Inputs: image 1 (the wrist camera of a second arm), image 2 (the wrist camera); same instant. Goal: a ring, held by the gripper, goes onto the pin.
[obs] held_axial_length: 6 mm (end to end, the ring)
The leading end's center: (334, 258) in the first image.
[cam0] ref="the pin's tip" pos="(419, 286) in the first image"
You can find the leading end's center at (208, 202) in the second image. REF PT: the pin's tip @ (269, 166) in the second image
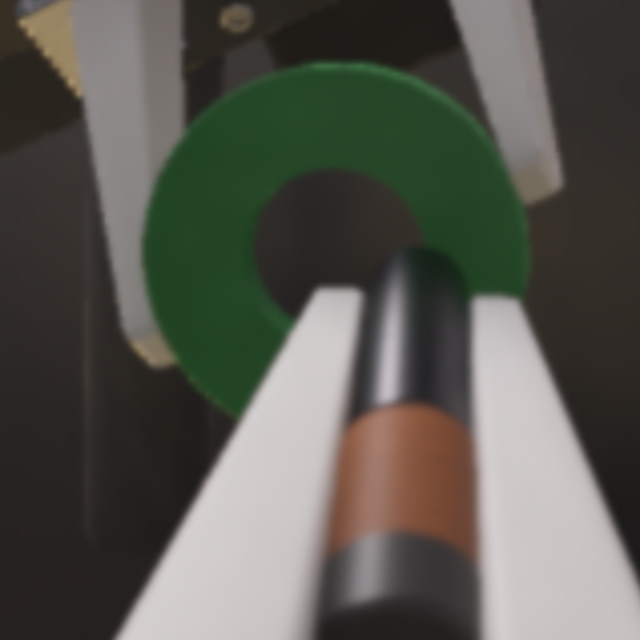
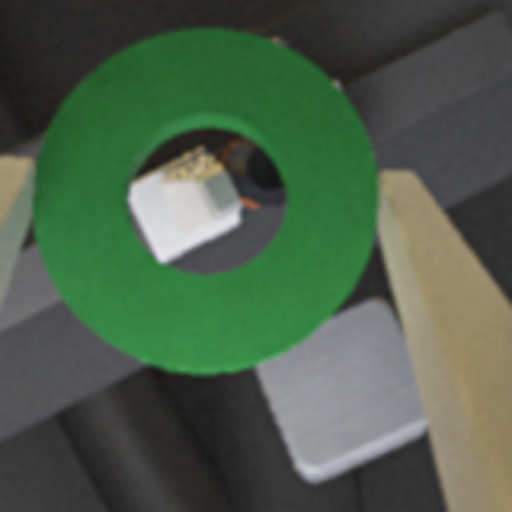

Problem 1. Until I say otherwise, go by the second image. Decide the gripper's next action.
Tilt the ring's back end 2 deg right and 12 deg down in the image, pivoting on its leading end. Move the ring 7.5 mm right and 4.3 mm up in the image. Then slide it straight on.
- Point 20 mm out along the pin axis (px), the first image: (423, 218)
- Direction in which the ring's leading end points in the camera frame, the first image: [0.00, 0.13, -0.99]
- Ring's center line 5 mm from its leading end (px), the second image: (206, 194)
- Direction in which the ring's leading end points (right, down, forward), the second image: [-0.03, 0.28, 0.96]
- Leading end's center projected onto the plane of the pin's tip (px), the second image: (208, 201)
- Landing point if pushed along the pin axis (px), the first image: (330, 277)
